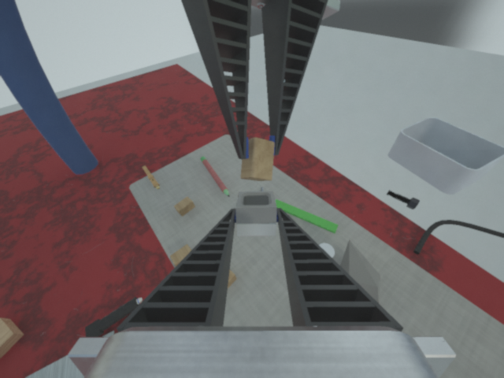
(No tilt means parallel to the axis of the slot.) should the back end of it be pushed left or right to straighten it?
left
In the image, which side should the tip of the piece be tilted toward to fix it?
Right
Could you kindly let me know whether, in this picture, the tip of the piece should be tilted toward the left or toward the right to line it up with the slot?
The tip should be tilted toward the right.
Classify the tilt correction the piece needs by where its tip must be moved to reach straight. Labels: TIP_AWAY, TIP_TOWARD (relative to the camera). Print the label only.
TIP_AWAY
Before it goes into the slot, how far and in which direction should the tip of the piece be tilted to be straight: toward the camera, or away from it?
24° away from the camera
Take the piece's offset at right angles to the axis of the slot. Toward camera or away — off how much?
3.3 mm away from the camera.
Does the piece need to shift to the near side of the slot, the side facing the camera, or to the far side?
near
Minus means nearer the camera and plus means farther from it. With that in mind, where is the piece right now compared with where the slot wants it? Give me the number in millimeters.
+3.3 mm
